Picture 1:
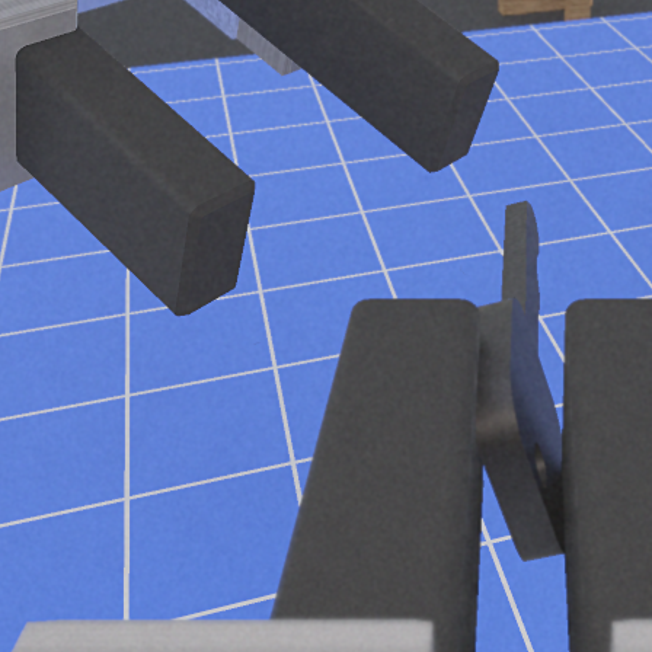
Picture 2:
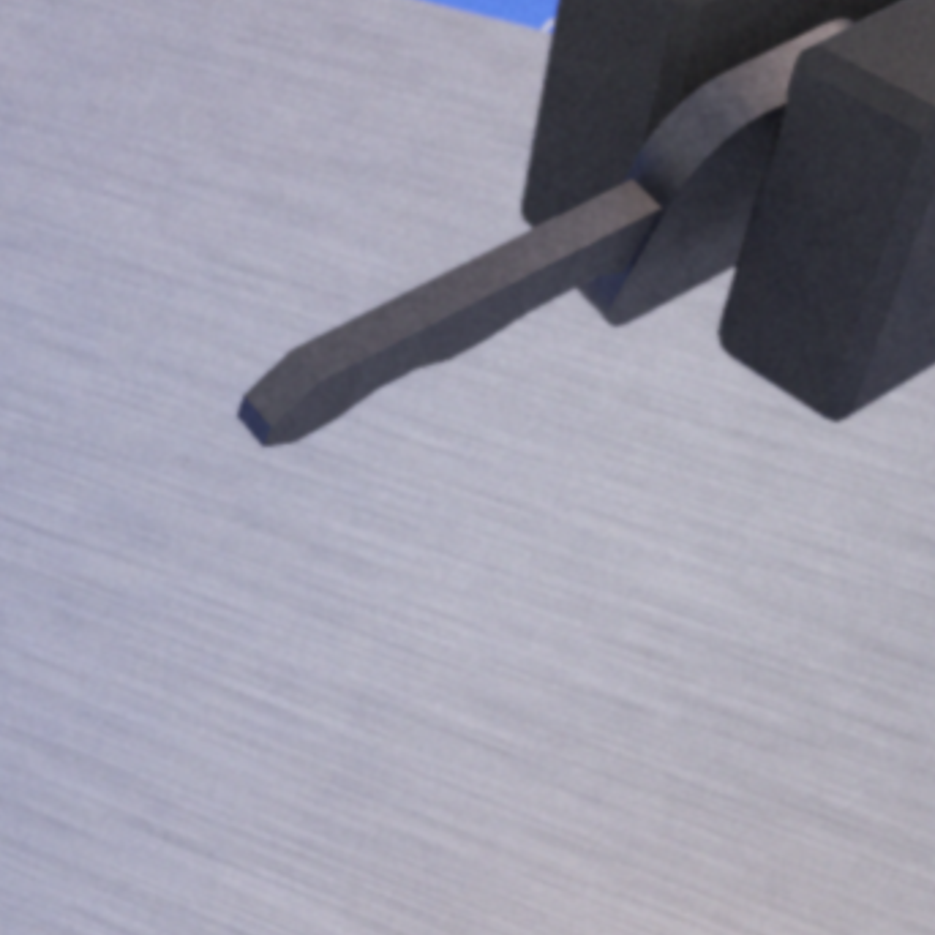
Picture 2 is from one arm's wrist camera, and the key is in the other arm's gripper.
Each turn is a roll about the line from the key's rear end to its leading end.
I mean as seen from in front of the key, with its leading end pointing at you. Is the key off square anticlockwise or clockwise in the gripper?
Clockwise
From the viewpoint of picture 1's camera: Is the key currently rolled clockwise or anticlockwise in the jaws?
Anticlockwise
